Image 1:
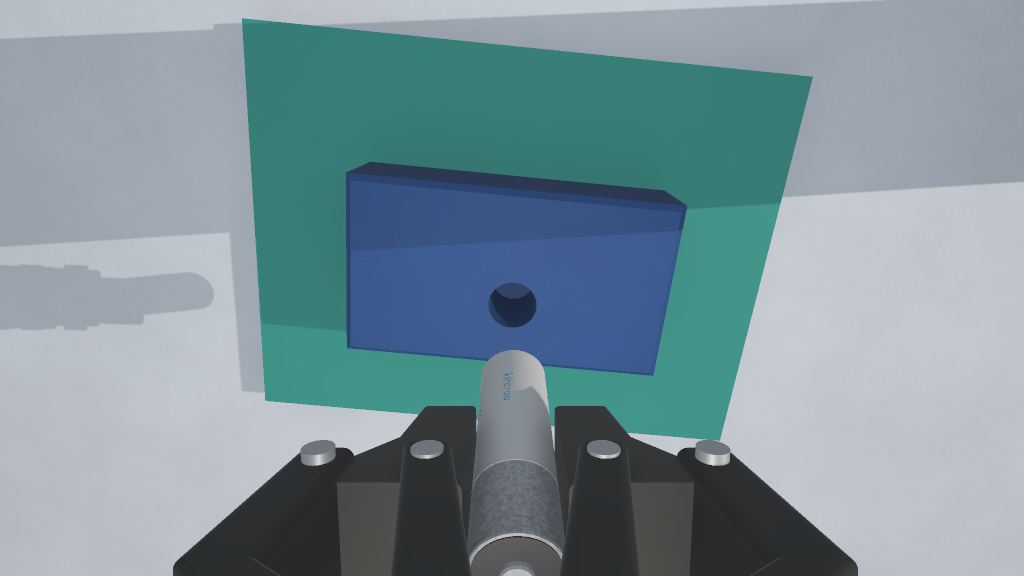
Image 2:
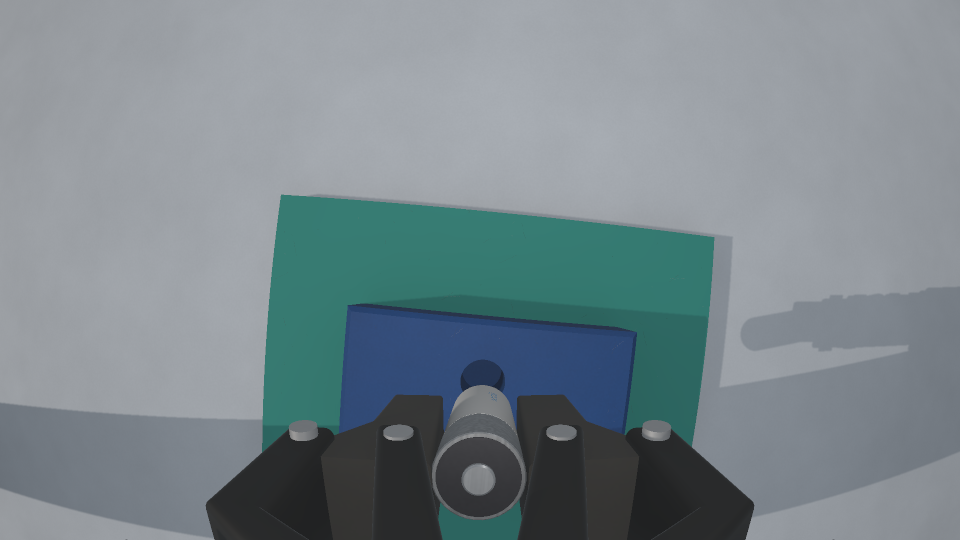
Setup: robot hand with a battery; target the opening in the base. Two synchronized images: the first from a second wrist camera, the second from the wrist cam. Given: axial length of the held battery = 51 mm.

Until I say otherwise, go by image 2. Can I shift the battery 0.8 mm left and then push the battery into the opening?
No. That move goes the wrong way. Tilt the battery's rear end 2° down in the image, pivoting on its tip. Shift the battery 0.8 mm right. Then slide it straight in.
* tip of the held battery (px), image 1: [513, 377]
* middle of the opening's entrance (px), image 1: [512, 305]
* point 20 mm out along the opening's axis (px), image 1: [511, 333]
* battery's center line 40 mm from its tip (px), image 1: [515, 515]
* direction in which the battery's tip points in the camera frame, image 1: [-0.01, -0.36, 0.93]
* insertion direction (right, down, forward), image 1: [0.01, -0.32, 0.95]
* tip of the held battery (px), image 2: [482, 413]
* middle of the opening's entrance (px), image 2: [482, 381]
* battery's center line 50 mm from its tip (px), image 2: [478, 478]
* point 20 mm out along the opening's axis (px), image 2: [483, 394]
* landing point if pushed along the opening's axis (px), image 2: [480, 382]
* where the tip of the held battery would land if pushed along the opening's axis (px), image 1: [515, 305]
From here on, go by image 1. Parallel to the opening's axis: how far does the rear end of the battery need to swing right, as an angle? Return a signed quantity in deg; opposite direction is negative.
-1
